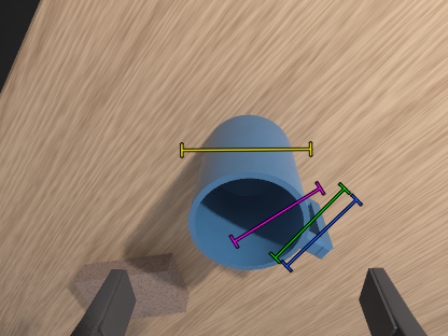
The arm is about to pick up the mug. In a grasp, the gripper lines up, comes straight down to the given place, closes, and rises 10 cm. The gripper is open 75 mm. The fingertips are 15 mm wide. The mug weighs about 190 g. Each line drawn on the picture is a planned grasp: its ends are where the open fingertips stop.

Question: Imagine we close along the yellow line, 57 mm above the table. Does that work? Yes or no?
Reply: No
